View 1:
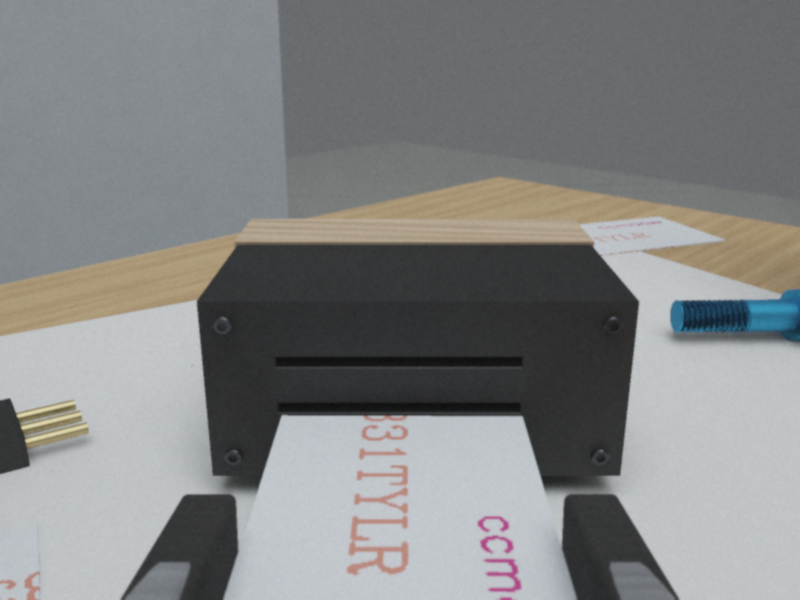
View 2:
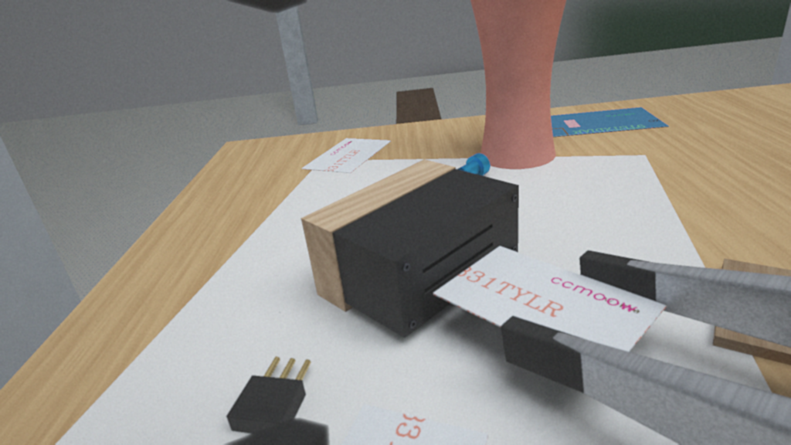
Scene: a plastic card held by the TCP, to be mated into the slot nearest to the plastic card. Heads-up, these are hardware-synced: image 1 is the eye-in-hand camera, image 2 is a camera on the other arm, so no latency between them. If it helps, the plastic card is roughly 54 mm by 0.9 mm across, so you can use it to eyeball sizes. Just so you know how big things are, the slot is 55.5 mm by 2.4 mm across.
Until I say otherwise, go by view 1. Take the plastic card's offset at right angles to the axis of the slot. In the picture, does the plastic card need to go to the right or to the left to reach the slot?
It needs to go to the left.
